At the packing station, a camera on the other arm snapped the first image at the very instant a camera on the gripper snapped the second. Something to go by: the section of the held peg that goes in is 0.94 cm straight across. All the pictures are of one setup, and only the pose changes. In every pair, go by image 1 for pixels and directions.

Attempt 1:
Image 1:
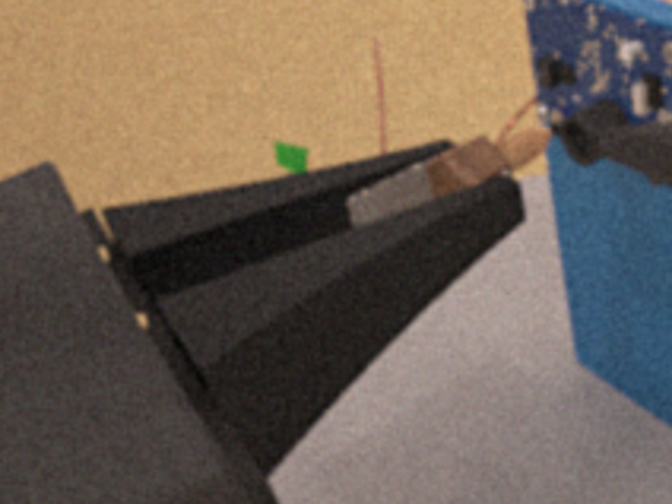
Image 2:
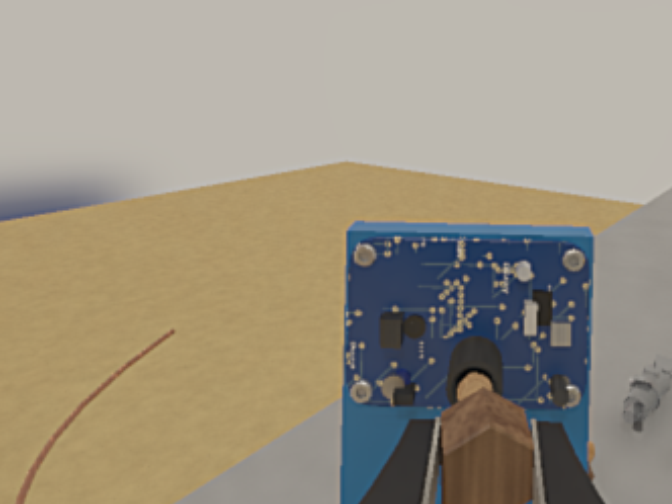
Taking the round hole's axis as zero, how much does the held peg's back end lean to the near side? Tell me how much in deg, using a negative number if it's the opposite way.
6

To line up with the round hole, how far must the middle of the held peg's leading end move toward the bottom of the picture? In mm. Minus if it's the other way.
6.7
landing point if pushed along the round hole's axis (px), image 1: (573, 119)
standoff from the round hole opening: 10.6 mm

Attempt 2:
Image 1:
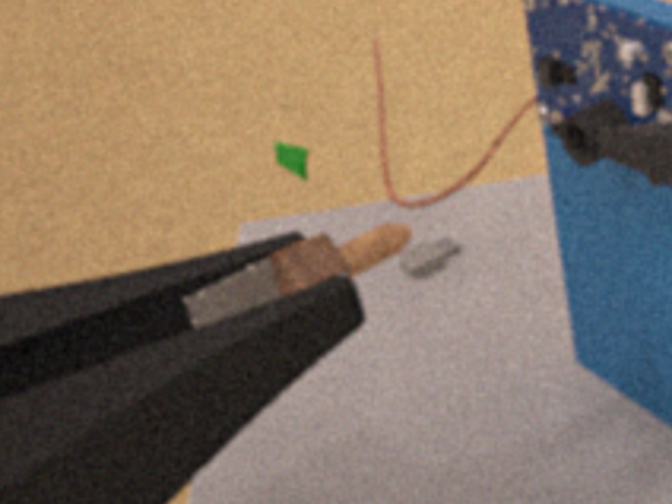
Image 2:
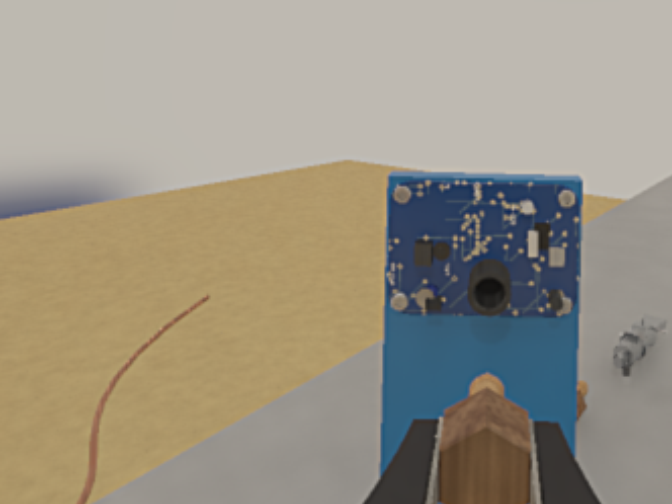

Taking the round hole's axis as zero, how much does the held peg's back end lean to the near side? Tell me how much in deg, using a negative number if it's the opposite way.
0

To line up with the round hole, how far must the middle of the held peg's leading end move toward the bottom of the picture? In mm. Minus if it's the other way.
0.0
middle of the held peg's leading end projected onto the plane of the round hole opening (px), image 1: (576, 142)
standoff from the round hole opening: 62.2 mm

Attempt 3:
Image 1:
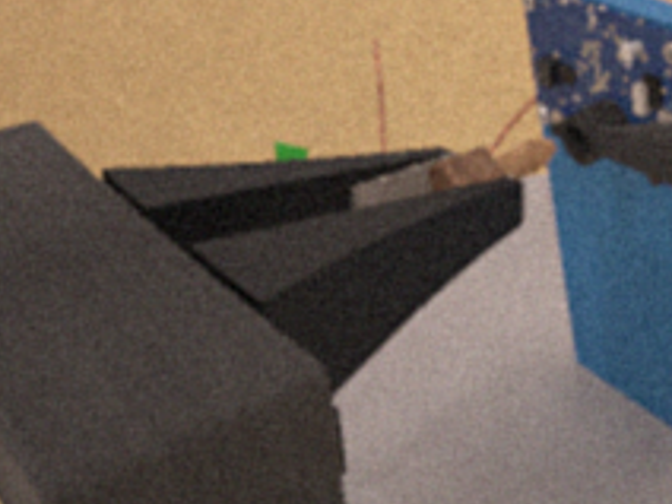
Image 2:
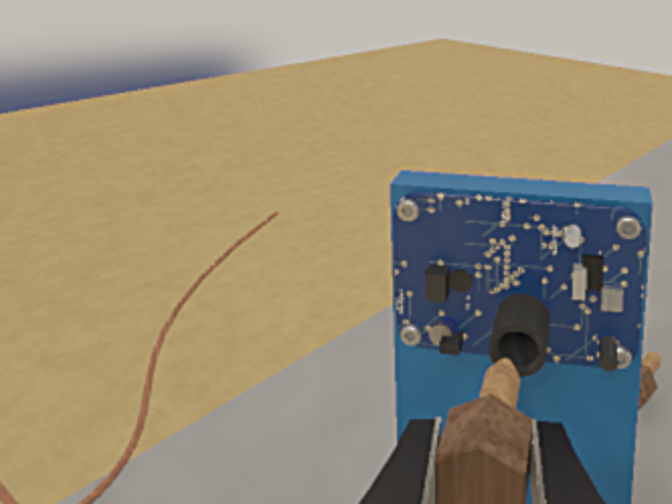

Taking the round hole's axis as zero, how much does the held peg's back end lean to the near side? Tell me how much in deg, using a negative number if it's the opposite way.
0

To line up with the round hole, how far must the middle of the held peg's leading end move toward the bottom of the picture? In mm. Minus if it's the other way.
2.5
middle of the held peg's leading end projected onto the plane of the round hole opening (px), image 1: (571, 136)
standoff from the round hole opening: 7.8 mm
